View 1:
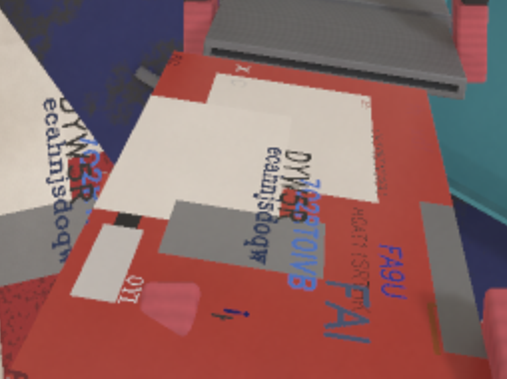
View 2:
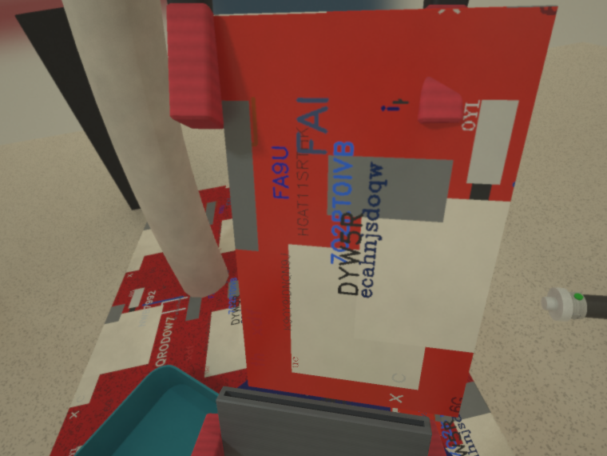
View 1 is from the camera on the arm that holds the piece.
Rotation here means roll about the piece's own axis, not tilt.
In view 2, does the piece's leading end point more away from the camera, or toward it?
away
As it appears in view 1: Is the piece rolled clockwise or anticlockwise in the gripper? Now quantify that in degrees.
clockwise, 8°
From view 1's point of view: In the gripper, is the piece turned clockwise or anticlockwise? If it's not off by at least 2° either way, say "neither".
clockwise
